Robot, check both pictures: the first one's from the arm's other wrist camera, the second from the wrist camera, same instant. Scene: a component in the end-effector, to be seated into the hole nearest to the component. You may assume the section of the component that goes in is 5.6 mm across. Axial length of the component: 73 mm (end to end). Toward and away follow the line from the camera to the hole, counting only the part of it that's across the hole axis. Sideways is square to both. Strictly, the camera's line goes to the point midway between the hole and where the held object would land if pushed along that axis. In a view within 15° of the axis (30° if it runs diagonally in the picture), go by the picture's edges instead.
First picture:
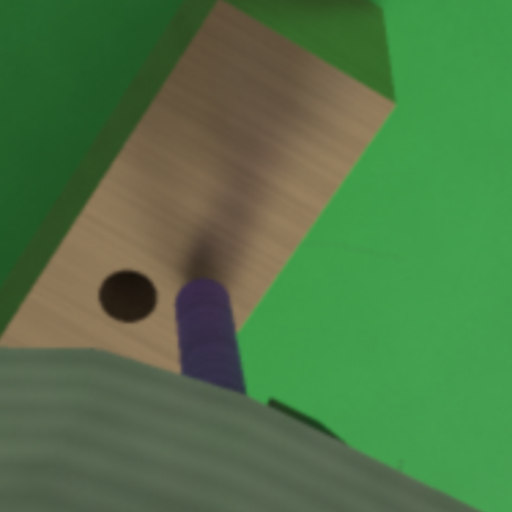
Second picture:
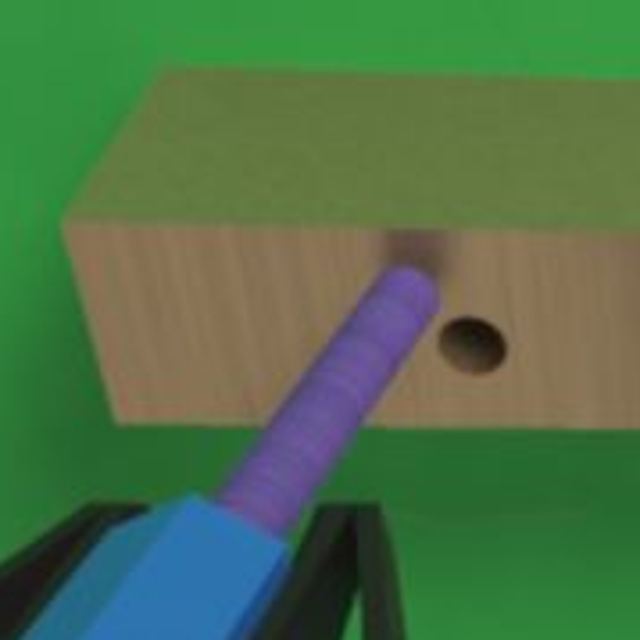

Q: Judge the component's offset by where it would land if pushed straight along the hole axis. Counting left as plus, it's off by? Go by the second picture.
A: 6.4 mm
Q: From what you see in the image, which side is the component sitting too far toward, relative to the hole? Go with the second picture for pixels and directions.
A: The left
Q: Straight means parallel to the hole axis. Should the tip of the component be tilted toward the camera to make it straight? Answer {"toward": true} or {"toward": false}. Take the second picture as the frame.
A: {"toward": true}
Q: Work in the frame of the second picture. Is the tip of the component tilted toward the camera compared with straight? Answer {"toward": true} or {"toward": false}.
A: {"toward": false}
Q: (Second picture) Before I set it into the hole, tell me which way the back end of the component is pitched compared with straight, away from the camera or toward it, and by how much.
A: Toward the camera by 2°
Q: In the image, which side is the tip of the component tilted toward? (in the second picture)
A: Right
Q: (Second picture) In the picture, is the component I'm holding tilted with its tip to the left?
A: No
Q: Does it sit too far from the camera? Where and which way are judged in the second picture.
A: No.
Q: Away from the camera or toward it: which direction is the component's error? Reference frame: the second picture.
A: Toward the camera.
